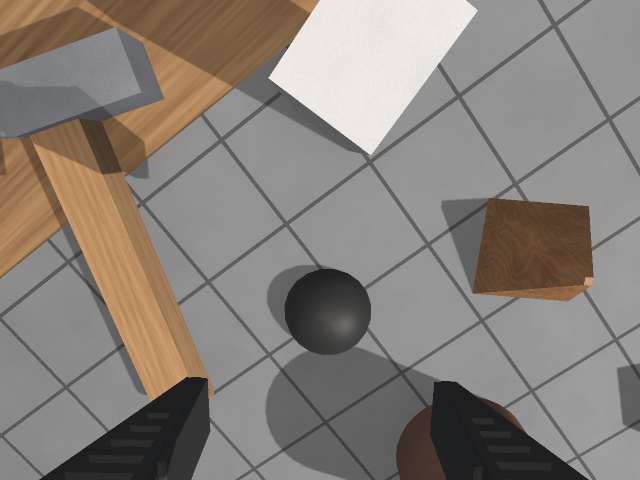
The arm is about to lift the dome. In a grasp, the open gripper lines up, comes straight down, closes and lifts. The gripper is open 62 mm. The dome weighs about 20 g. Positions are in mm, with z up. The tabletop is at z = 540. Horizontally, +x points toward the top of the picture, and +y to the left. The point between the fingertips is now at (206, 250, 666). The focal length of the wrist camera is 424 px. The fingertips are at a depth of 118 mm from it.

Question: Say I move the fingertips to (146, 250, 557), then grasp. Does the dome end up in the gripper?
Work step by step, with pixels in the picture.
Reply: Open fingertips: (267, 383) and (377, 385)
Their height above the table: 17 mm
Way in: clear.
Between the pads: nothing. They close 11 mm to the side of it.
Answer: No.
